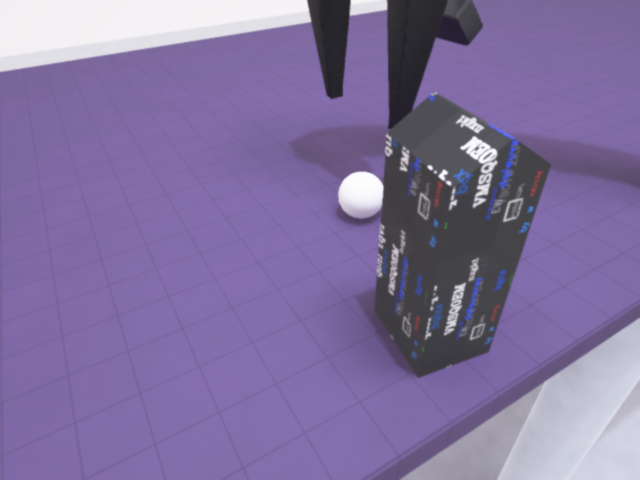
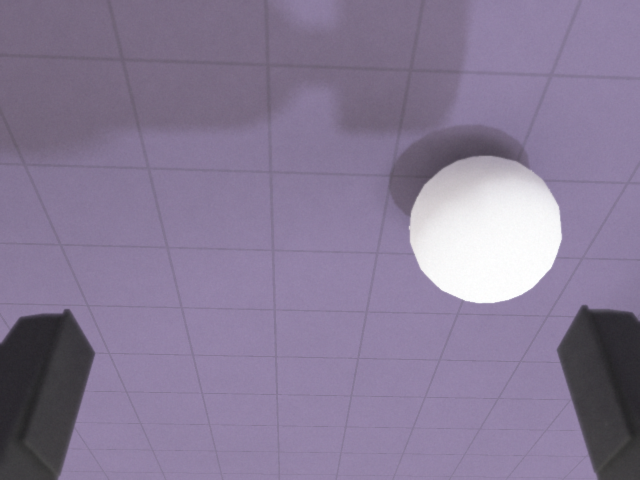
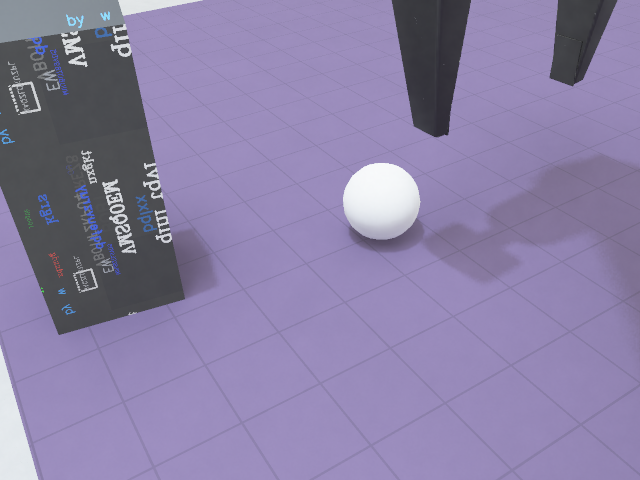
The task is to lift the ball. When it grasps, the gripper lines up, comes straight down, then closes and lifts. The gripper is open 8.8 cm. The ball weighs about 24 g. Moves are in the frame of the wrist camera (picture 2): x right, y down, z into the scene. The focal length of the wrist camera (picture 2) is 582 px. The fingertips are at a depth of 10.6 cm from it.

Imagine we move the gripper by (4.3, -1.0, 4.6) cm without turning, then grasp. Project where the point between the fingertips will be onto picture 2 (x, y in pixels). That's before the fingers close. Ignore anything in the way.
(488, 263)

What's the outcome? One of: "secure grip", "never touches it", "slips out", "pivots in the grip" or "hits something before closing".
slips out

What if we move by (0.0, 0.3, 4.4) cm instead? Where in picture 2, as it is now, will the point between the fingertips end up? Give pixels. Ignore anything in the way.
(323, 314)
